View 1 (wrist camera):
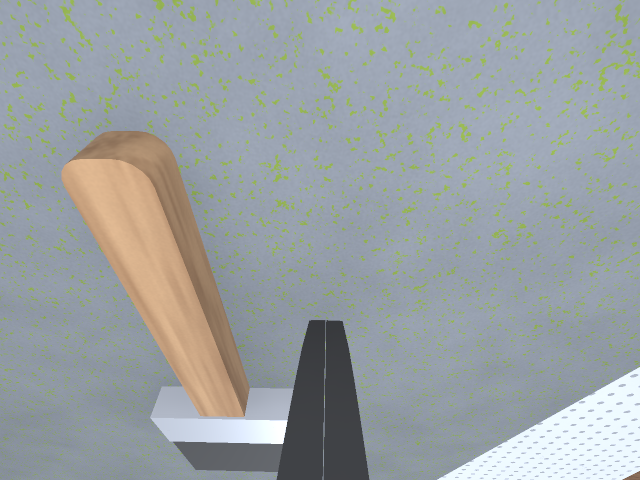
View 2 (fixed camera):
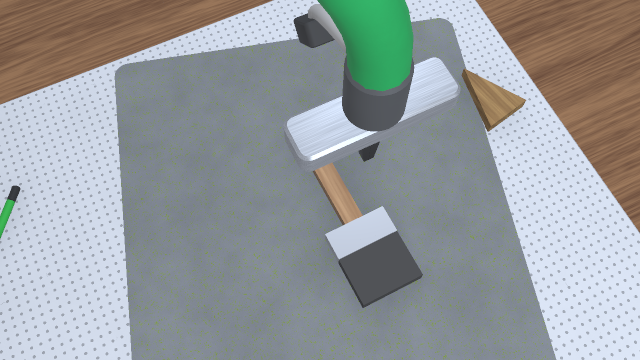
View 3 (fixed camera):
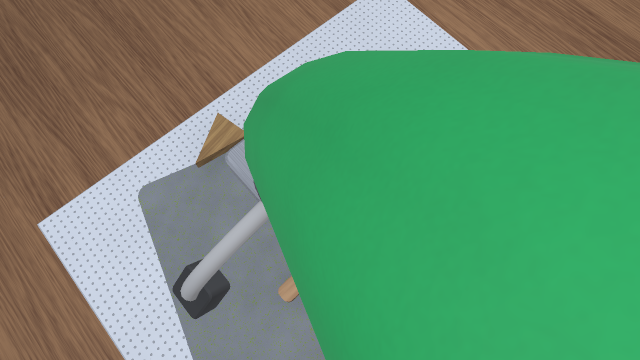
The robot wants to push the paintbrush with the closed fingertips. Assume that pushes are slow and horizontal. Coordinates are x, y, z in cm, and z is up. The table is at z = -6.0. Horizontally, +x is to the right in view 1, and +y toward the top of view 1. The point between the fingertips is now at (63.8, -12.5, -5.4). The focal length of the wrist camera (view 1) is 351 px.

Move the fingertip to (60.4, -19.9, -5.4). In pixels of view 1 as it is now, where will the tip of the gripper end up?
(249, 420)

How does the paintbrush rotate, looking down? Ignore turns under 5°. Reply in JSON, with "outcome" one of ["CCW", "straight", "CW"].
{"outcome": "CW"}

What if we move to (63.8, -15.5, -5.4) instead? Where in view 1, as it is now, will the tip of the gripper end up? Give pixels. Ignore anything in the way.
(324, 374)
